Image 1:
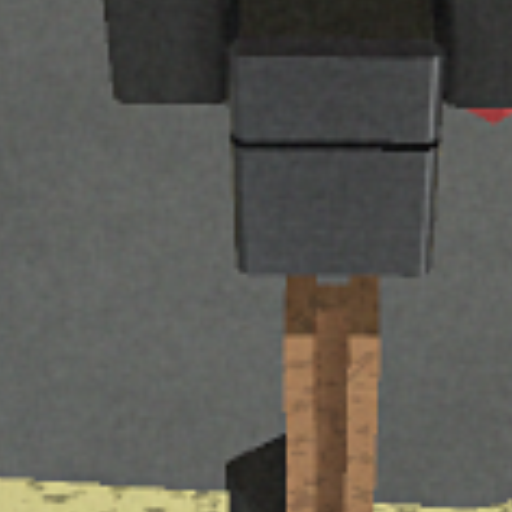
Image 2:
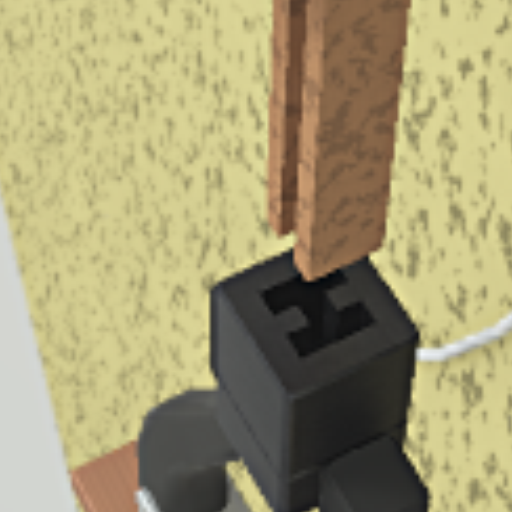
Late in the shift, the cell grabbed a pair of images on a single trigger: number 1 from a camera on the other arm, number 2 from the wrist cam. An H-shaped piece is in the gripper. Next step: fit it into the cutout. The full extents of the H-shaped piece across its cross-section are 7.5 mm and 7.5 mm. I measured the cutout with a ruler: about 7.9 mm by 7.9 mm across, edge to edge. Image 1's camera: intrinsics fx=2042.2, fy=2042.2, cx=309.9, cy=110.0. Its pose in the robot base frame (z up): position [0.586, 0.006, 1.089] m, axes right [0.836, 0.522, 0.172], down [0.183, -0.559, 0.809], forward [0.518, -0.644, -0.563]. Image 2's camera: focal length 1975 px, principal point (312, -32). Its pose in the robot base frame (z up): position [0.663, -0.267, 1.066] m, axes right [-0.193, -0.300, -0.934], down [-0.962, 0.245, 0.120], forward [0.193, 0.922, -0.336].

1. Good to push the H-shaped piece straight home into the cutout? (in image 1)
Yes. It's lined up and straight, so slide it straight in.
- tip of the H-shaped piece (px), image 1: (332, 297)
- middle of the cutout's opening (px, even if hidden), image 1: (334, 203)
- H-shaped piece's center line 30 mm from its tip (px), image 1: (330, 499)
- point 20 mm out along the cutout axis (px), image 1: (332, 360)
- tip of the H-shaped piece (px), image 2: (324, 233)
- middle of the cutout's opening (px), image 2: (317, 307)
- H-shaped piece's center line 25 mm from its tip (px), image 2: (337, 43)
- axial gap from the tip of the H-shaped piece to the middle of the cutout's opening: 11.7 mm
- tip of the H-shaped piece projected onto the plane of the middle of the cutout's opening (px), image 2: (319, 308)
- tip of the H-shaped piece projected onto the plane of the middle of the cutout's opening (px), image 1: (333, 202)
